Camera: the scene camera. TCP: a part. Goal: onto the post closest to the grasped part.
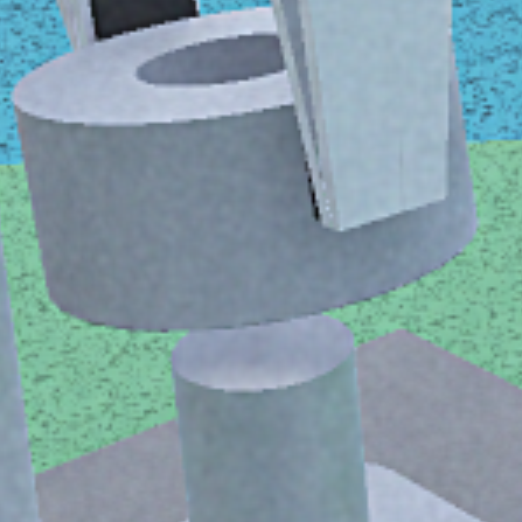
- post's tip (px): (262, 348)
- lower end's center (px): (263, 253)
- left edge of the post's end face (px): (170, 358)
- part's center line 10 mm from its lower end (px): (245, 137)
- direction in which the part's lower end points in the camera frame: [0.13, 0.96, 0.24]
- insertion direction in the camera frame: [0.06, 0.94, 0.33]
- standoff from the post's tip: 8.3 mm
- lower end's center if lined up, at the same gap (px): (253, 257)
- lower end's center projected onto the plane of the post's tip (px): (272, 344)
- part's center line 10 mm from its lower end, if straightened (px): (252, 140)
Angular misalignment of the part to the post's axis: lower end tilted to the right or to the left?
right
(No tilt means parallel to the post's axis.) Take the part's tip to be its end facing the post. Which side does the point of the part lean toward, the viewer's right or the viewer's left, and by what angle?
The viewer's right, 3°
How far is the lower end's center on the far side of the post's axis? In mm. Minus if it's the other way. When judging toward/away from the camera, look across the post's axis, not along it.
0.6
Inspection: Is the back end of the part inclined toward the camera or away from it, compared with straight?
The back end is inclined 6° away from the camera.
